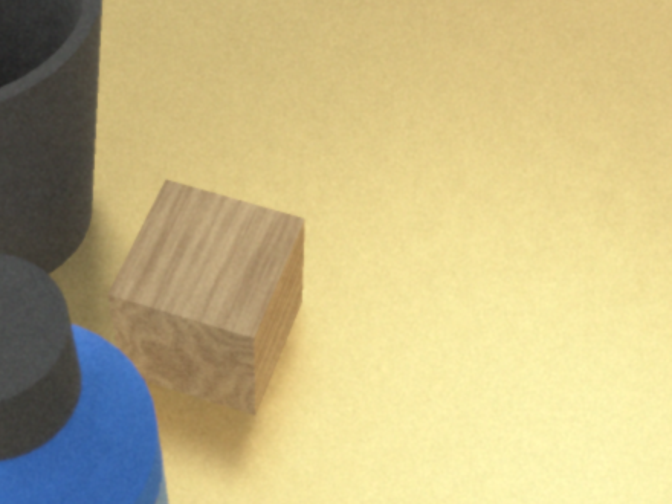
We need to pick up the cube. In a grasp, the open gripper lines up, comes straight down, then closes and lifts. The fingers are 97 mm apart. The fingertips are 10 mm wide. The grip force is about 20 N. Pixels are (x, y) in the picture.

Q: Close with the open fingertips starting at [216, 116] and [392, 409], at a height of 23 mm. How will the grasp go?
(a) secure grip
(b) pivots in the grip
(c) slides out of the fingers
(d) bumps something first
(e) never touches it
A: c
